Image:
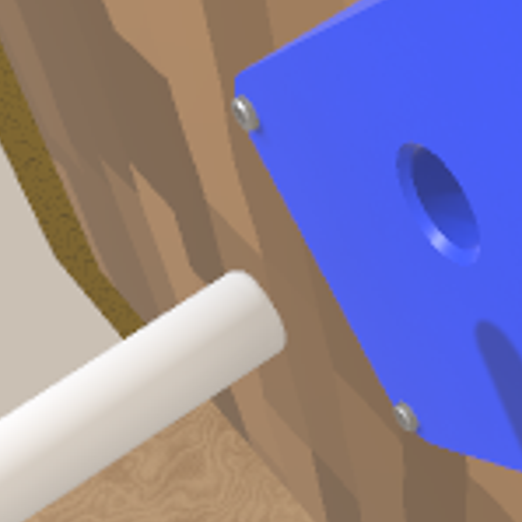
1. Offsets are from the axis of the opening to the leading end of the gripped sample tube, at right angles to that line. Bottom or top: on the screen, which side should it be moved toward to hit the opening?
bottom
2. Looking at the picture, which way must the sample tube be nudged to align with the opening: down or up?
Down
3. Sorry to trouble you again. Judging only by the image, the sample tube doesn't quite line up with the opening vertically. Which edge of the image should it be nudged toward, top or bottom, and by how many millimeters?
Bottom, 1 mm
